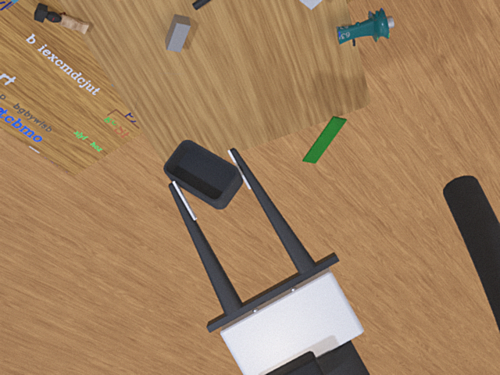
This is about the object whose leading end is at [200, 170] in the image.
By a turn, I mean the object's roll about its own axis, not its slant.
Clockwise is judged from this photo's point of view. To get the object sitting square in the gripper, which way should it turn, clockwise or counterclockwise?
clockwise
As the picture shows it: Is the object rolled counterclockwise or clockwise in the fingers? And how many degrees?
29 deg counterclockwise
